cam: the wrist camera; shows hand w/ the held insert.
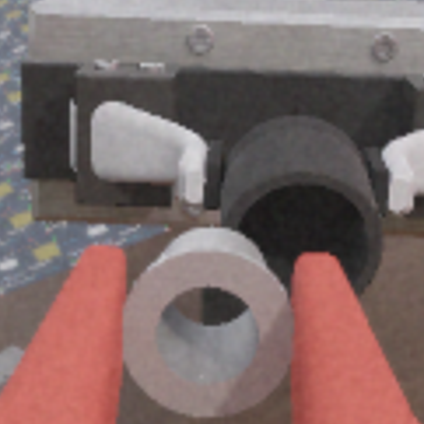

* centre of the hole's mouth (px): [301, 247]
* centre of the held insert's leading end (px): [211, 283]
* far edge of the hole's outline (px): [303, 308]
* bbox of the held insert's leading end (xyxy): [154, 227, 269, 337]
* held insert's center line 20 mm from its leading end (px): [207, 330]
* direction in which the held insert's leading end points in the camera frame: [0.03, -0.36, 0.93]
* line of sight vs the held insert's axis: 17°
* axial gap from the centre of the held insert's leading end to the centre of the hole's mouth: 4.4 mm
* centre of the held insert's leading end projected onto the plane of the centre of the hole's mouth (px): [212, 269]
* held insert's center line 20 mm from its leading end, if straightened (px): [209, 352]

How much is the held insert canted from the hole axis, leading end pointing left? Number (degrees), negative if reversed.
0

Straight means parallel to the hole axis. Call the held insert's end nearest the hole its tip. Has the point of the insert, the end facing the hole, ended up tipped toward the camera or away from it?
Away from it

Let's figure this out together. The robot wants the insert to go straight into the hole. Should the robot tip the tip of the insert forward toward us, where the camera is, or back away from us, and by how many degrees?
Forward toward us, 8 degrees.

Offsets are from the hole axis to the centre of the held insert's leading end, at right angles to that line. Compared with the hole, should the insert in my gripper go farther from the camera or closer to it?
It should go closer to the camera.

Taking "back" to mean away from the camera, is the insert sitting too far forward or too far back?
too far back

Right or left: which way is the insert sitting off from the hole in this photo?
left
